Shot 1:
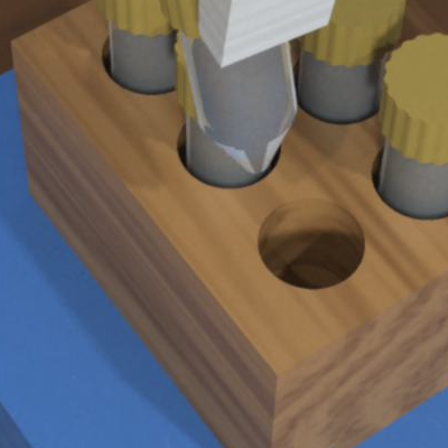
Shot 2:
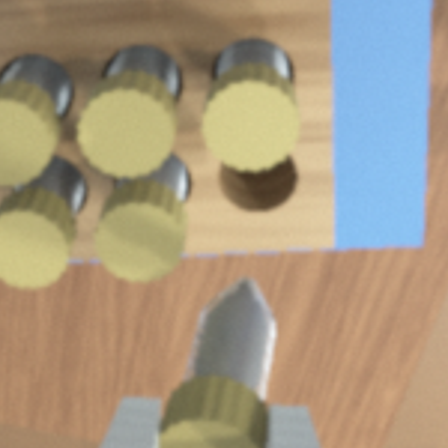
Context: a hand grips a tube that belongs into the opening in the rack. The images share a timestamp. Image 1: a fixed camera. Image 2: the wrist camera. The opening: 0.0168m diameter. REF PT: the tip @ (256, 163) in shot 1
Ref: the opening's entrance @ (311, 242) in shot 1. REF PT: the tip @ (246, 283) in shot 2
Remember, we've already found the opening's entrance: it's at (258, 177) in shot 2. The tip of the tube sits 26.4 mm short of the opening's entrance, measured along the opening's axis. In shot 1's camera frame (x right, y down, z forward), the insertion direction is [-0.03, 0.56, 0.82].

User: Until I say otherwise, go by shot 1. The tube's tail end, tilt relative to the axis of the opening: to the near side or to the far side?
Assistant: Far side
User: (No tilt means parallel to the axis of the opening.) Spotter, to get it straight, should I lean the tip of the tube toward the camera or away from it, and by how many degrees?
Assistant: Away from the camera, 2.7°
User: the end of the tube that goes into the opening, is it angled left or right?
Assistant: right
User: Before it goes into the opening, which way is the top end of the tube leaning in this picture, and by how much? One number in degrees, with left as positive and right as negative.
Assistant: 8.1°
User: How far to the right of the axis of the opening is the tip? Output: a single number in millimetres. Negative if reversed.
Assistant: -9.1
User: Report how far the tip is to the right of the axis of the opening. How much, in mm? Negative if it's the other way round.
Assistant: -9.1
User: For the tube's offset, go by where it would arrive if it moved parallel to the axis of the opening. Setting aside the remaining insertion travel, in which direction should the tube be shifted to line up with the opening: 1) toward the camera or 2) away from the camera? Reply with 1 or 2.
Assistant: 2
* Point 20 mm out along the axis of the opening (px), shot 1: (319, 170)
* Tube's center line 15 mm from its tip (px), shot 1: (244, 96)
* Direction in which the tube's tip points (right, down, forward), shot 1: [0.10, 0.61, 0.79]
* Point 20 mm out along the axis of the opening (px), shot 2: (257, 222)
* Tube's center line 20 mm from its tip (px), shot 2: (231, 351)
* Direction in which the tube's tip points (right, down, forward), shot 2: [0.06, -0.65, 0.76]
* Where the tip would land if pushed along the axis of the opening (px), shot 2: (248, 218)
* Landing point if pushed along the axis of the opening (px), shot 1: (250, 260)
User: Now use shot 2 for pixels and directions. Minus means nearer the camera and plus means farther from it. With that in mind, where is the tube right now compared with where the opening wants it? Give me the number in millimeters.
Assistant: +9.8 mm
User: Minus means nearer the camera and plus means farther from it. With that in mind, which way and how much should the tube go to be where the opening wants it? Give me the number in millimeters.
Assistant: -9.8 mm
